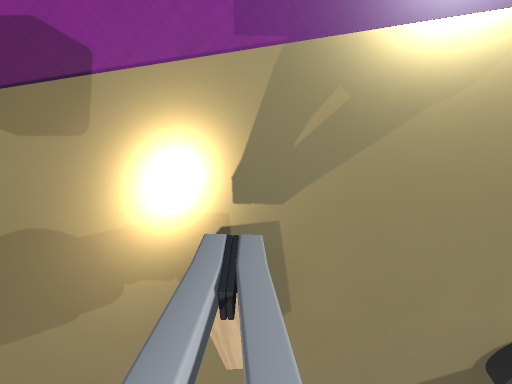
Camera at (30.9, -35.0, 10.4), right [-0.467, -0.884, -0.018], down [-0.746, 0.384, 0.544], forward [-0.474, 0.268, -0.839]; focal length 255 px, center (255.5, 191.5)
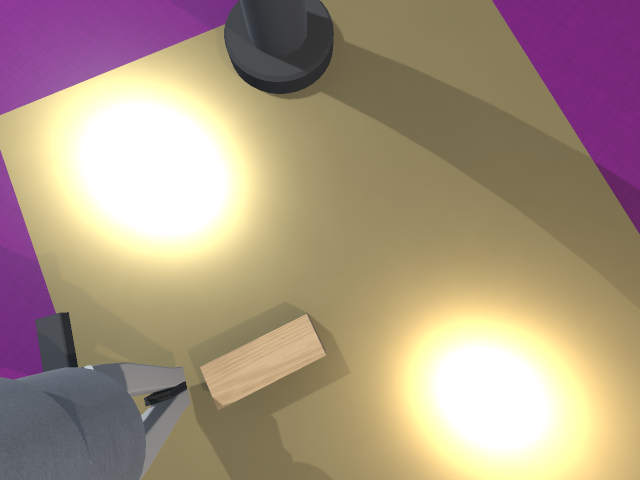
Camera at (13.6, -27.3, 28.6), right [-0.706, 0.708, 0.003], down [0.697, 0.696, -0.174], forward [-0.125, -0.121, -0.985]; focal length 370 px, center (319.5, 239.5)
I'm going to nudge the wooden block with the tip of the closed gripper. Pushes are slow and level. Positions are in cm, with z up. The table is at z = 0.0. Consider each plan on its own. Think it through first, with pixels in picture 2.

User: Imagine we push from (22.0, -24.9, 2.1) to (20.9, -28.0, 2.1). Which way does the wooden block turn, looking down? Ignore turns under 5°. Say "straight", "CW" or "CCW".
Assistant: Center of mass: (266, 358)
Path: (256, 420) to (236, 374)
Looking along the push, its line passes 2.1 cm left of the center of mass.
Pushing on the left turns it clockwise.
Answer: CW

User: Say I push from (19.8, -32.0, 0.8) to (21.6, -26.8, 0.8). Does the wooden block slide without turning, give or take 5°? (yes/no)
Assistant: Center of mass: (266, 358)
Path: (214, 320) to (244, 391)
Looking along the push, its line passes 2.5 cm right of the center of mass.
Pushing on the right turns it counterclockwise.
Answer: no

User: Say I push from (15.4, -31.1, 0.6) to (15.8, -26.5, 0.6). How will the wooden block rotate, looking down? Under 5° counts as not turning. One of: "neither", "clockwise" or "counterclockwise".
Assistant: Center of mass: (266, 358)
Path: (266, 286) to (305, 334)
Looking along the push, its line passes 3.1 cm left of the center of mass.
Pushing on the left turns it clockwise.
Answer: clockwise

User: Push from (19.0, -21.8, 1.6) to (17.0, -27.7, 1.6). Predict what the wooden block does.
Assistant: Center of mass: (266, 358)
Path: (320, 419) to (280, 334)
Looking along the push, its line passes 1.6 cm right of the center of mass.
Pushing on the right turns it counterclockwise.
Answer: It slides, and turns counterclockwise by about 45° (seen from above).
